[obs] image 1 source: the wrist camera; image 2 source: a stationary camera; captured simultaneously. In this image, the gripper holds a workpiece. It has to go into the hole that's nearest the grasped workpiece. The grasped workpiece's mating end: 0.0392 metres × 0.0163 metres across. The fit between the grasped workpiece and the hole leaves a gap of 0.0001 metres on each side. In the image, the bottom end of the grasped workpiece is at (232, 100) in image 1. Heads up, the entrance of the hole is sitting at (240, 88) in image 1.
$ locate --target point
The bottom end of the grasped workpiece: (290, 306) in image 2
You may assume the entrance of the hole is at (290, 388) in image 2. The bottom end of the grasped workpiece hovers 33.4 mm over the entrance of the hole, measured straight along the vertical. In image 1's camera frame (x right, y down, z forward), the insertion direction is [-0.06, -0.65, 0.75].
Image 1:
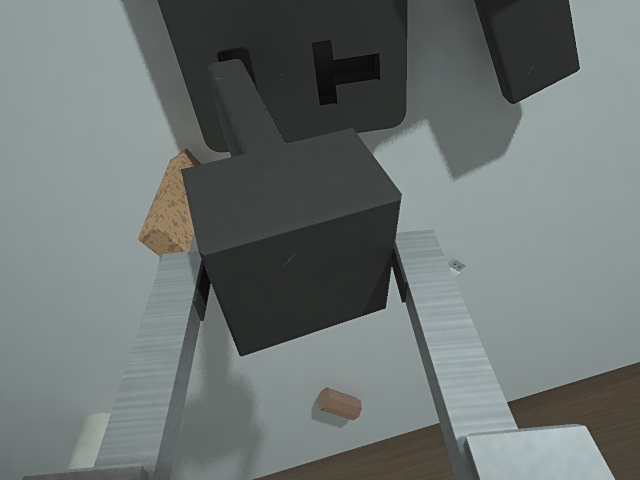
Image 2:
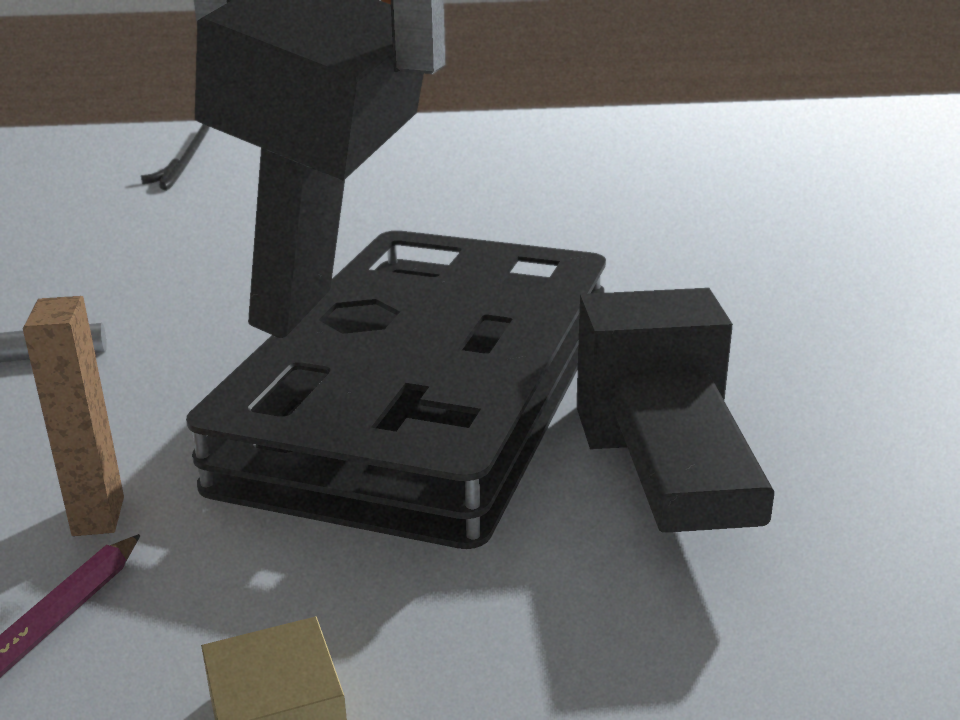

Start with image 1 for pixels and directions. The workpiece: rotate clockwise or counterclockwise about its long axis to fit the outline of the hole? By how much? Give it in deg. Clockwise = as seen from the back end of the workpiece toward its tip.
counterclockwise, 3°
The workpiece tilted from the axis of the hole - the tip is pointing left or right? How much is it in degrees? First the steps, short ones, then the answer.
Tip at (232, 100)
50 mm back along its center line: (257, 158)
If it were straight, that would be at (220, 150)
The difference has a component of 38.2 px right
At about 2.56 px/mm, that's 38.2 / 2.56 = 14.9 mm
Its back end leans asin(14.9 / 50) = 17° that way, so its tip points left
Answer: left, 17°
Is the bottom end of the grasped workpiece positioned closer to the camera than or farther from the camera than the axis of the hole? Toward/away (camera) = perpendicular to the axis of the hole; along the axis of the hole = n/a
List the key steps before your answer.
Image 1: tip at (232, 100), hole at (240, 88)
Image 2: tip at (290, 306), hole at (290, 388)
Let g be the gap along the axis, d the offset away from image 1's camera, and s the offset to the right in image 1
s ≈ -2.7 mm
In image 1 it looks 6.7 mm out along the axis: 0.36 g + 0.93 d + 0.01 s = 6.7
In image 2 it looks 31.7 mm out along the axis: 0.87 g - 0.27 d - 0.41 s = 31.7
Solving: g = 33.4 mm, d = -5.7 mm
Answer: closer
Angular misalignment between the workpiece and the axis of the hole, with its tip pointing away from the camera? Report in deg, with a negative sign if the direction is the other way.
-1
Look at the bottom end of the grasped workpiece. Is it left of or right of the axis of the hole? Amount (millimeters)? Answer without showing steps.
left, 2.7 mm
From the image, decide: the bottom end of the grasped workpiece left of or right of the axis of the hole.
left
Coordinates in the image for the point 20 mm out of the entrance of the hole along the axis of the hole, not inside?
(237, 102)
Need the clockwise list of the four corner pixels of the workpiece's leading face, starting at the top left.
(207, 65), (240, 59), (253, 130), (225, 137)
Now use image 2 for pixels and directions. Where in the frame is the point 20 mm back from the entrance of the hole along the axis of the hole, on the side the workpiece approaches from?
(285, 343)
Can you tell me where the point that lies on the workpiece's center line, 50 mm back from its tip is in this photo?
(301, 198)
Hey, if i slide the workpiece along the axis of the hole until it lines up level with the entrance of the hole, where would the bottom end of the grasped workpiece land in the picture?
(298, 380)
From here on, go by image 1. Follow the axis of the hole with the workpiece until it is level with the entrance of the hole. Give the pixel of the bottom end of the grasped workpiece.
(238, 76)
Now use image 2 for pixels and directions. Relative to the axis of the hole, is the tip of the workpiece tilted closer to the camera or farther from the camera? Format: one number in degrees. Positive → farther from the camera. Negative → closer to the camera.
15
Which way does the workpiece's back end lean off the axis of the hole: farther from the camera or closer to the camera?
closer
